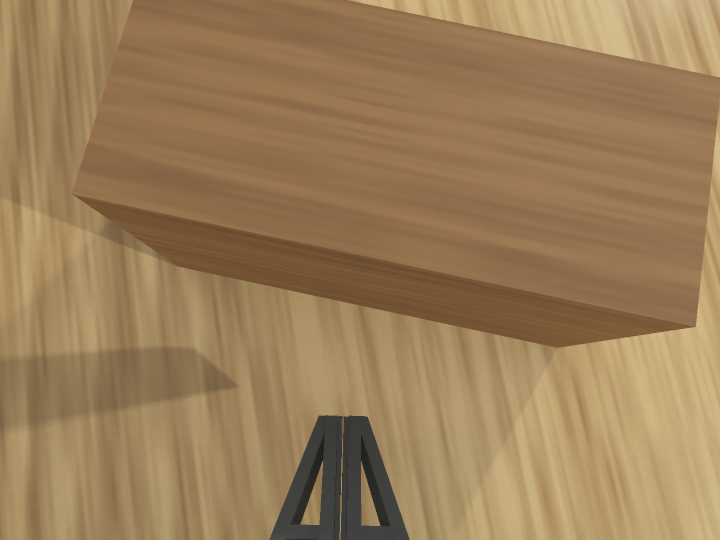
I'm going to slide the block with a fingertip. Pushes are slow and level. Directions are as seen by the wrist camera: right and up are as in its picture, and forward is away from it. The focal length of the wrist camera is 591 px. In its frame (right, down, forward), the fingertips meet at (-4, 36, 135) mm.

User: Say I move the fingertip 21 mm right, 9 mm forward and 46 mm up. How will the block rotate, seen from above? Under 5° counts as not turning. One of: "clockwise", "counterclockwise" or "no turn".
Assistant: counterclockwise
